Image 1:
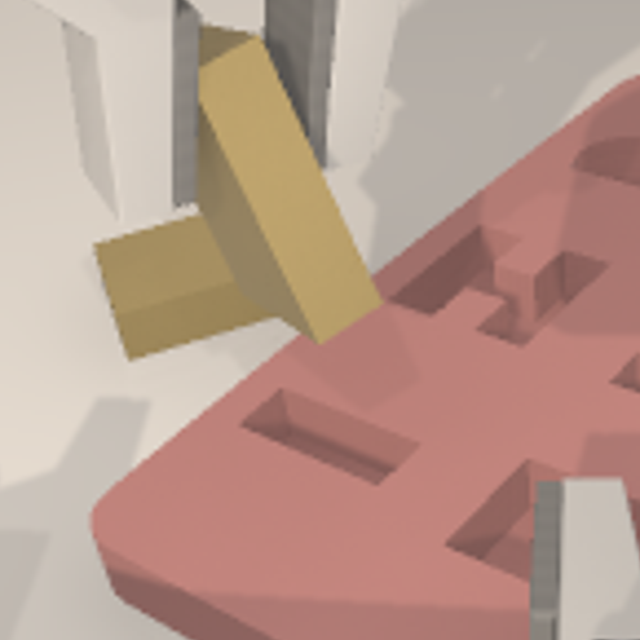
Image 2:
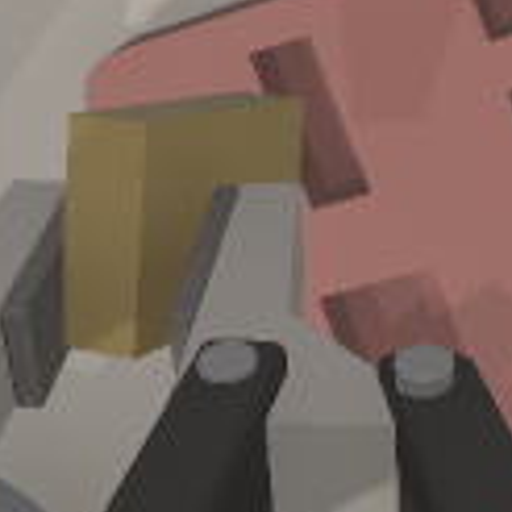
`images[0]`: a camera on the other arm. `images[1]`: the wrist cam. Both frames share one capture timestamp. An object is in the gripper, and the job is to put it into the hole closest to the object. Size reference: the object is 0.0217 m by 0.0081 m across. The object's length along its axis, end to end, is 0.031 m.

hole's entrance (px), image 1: [327, 434]
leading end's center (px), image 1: [308, 298]
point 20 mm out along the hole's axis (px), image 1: [301, 295]
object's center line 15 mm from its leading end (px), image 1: [252, 182]
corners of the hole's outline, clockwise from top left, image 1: [237, 424], [282, 387], [422, 443], [378, 486]
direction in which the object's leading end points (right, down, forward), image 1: [0.32, 0.79, 0.51]
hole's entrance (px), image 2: [310, 124]
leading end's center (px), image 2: [266, 189]
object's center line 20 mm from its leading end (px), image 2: [170, 216]
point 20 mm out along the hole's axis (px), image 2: [261, 181]
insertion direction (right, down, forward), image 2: [0.15, -0.29, 0.94]
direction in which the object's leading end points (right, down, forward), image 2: [0.32, -0.06, 0.94]
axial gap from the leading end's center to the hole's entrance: 19.8 mm
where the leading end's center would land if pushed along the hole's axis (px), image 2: [313, 131]
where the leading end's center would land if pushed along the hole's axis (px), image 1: [334, 436]

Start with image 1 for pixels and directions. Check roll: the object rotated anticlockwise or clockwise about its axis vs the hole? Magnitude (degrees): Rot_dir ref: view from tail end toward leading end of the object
clockwise, 21°

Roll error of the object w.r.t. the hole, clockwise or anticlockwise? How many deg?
clockwise, 21°

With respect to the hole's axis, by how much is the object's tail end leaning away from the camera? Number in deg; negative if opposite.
8

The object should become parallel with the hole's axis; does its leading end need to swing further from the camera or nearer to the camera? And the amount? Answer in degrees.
further, 8°

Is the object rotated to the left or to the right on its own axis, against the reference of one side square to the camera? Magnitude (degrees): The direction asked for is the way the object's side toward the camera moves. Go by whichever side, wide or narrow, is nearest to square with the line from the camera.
right, 15°

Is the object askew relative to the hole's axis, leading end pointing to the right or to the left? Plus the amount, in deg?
right, 15°

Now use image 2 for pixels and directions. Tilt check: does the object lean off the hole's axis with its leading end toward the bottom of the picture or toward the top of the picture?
down

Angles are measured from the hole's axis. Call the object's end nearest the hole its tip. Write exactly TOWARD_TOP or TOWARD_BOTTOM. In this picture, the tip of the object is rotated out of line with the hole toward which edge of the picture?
TOWARD_BOTTOM
